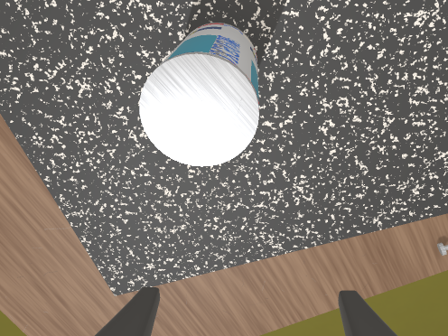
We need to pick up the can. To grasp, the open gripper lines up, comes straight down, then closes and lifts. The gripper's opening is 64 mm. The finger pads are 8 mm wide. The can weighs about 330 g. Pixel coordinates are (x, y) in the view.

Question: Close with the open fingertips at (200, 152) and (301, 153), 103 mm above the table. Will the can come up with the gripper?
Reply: No
